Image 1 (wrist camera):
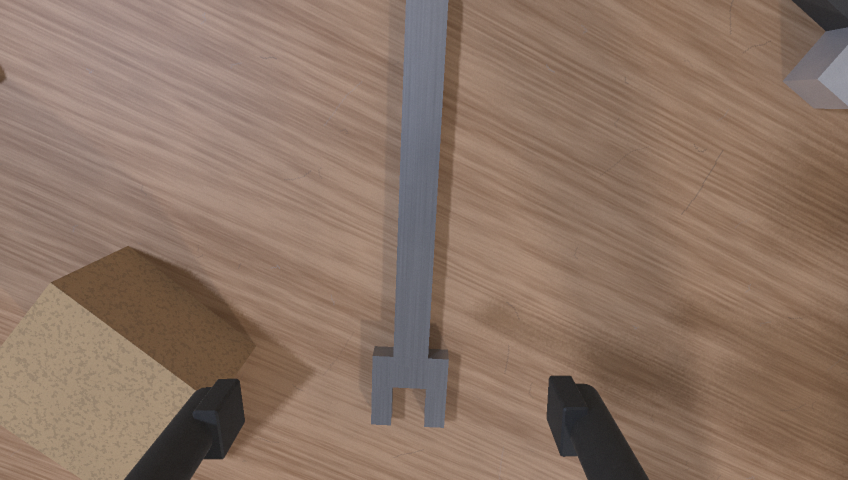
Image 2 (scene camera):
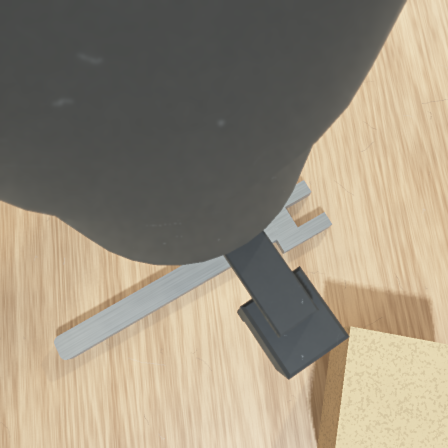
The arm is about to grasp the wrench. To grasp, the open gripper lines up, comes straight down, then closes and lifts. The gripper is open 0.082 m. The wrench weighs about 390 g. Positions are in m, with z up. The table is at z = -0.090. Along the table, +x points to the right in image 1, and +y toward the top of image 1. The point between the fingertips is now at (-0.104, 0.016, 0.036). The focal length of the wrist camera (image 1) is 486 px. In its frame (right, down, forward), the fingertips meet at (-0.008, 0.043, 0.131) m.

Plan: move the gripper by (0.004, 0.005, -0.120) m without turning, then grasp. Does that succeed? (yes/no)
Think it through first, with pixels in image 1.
Open fingertips: (336, 251) and (499, 249)
Their height above the table: 0.006 m
Way in: clear.
The fingers overlap it by 0.004 m from their tips.
Width at the pads: 0.018 m
Once gripped, the pads press on it head-on.
Weight: about 390 g
Center of mass: (415, 250), 0.001 m horizontally from the middle of where it's gripped
The pads can hold that.
Answer: yes

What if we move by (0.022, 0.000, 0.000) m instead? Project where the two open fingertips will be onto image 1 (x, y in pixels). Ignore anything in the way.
(326, 400) and (631, 397)

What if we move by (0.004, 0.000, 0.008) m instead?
(247, 418) and (569, 415)

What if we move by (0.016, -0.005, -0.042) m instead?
(333, 342) and (564, 340)

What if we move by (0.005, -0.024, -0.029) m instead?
(296, 412) and (537, 409)

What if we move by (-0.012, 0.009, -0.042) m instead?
(250, 306) and (486, 303)

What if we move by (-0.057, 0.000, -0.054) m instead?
(144, 316) and (361, 313)
